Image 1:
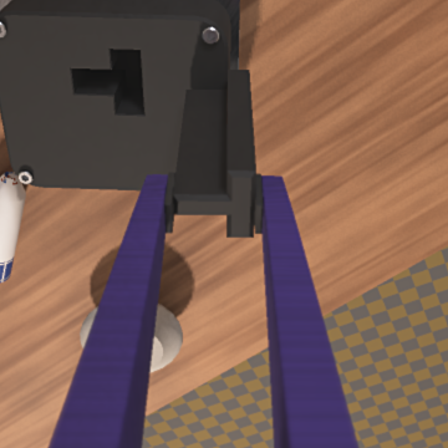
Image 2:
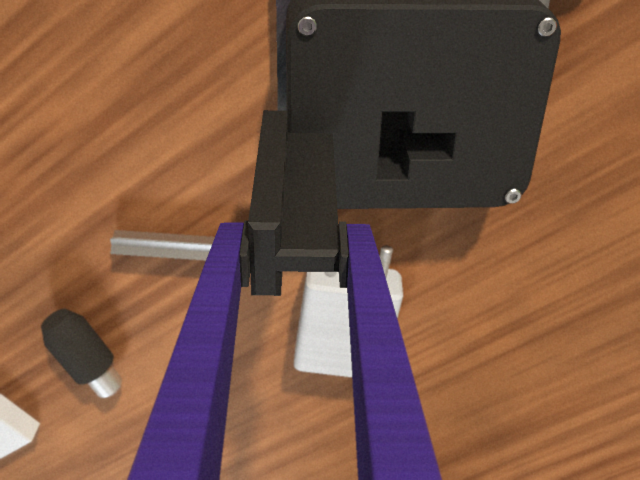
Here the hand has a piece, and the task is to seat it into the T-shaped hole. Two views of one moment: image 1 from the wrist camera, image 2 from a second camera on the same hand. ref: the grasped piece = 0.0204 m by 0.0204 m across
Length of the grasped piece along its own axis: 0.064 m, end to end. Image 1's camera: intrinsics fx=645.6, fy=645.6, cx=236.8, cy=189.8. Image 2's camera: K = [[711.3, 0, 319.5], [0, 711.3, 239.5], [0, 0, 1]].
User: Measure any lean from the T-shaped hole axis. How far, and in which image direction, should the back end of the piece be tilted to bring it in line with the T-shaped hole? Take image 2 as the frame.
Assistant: 2° to the right

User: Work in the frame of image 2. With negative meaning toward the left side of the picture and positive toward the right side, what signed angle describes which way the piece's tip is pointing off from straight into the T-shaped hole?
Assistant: +2°

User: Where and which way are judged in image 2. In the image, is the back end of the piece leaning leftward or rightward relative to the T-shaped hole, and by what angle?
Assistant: Leftward, 2°

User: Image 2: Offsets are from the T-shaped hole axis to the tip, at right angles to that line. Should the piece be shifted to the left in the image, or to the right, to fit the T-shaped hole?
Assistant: It should be shifted to the right.

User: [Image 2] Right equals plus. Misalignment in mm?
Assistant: -34.8 mm

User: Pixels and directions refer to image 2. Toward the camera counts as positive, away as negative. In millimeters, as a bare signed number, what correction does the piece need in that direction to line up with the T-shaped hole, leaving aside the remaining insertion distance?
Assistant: -11.8
